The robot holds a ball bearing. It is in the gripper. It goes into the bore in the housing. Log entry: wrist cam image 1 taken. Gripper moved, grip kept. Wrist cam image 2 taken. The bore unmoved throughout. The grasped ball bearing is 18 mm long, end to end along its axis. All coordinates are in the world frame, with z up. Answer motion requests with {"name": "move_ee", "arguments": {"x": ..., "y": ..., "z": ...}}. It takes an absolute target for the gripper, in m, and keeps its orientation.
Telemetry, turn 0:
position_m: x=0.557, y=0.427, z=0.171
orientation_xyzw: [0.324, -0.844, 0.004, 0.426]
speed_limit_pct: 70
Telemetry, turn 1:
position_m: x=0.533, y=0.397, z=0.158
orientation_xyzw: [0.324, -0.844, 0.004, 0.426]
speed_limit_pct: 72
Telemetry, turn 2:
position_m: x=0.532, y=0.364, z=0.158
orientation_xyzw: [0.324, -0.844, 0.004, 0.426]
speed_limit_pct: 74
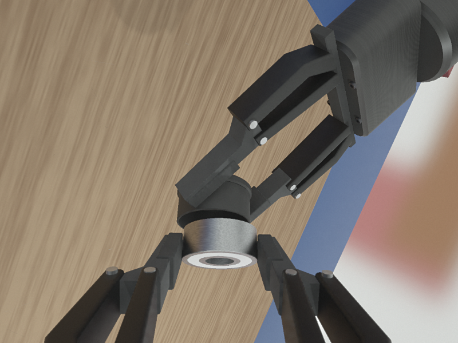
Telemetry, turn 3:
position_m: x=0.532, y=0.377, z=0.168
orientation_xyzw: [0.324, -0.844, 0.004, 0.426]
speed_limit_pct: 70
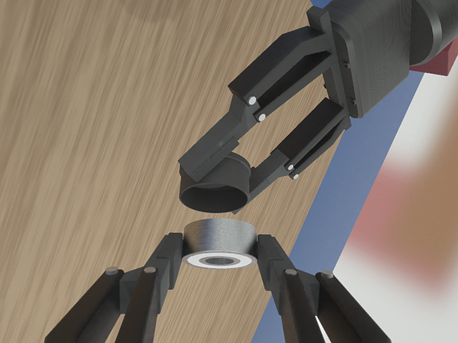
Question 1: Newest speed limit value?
70%

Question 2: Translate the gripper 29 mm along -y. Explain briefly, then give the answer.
Now at x=0.532, y=0.377, z=0.168
Move by x=0.000, y=-0.029, z=0.000
x: 0.532 + 0.000 = 0.532
y: 0.377 - 0.029 = 0.348
z: 0.168 + 0.000 = 0.168
Answer: {"name": "move_ee", "arguments": {"x": 0.532, "y": 0.348, "z": 0.168}}
